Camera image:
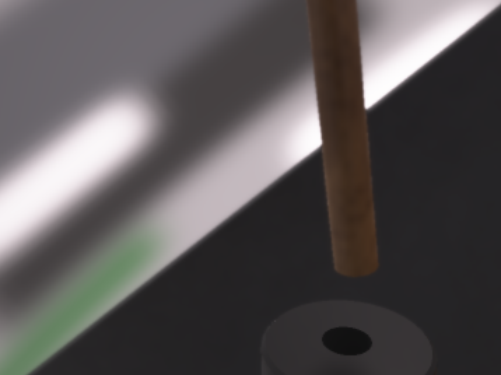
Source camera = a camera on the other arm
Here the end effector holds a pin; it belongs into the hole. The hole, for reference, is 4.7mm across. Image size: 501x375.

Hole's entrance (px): (346, 340)
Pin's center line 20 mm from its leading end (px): (336, 53)

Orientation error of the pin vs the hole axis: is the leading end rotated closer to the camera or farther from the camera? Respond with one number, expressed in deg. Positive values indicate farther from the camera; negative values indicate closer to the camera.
+5
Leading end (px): (356, 265)
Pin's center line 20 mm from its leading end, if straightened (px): (360, 50)

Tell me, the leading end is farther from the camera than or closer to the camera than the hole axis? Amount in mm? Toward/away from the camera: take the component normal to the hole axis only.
Farther, 2 mm

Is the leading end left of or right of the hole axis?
Right

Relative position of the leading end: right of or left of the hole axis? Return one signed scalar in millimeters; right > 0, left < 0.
+1

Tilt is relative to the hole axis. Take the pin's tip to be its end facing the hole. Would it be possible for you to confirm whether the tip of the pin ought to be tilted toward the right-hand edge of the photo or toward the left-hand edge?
It ought to be tilted toward the left-hand edge.

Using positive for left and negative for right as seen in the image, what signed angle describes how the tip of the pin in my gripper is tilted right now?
-6°
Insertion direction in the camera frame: [0.02, 0.98, 0.19]
